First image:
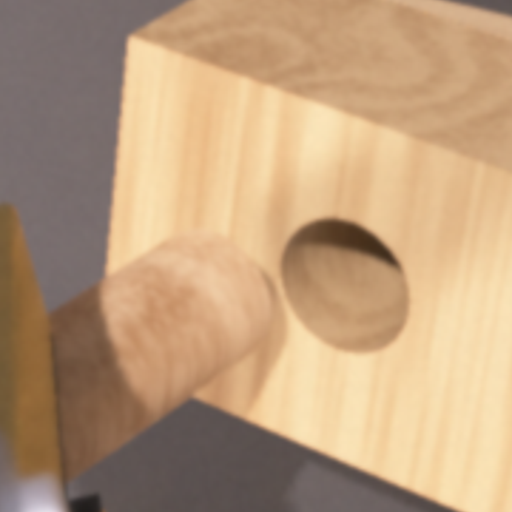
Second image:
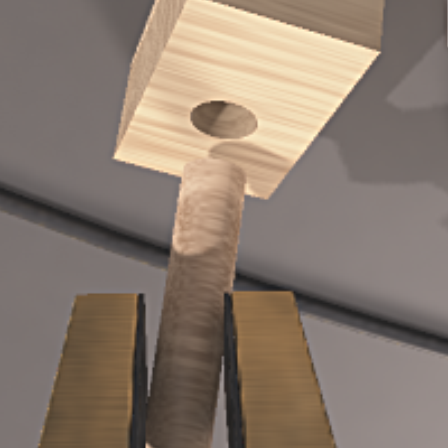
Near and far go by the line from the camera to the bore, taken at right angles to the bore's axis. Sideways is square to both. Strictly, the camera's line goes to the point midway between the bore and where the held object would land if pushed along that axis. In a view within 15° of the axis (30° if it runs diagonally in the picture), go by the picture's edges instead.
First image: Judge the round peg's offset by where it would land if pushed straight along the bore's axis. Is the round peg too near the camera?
No

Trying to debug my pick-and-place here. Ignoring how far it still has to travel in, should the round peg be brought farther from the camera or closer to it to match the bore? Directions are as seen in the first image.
Closer

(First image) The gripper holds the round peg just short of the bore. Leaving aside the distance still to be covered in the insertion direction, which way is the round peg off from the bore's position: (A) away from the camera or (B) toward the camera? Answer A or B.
A

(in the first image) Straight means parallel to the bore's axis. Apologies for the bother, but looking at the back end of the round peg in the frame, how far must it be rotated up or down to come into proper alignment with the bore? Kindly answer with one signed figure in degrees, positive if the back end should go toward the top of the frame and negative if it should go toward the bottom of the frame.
-2°

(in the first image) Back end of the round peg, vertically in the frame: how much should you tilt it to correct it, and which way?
2°, down

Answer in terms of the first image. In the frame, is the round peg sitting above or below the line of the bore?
Above

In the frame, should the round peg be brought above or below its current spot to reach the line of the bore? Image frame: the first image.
Below

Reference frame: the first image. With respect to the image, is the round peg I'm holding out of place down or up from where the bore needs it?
up

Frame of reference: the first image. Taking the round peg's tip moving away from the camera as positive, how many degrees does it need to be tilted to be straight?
3°
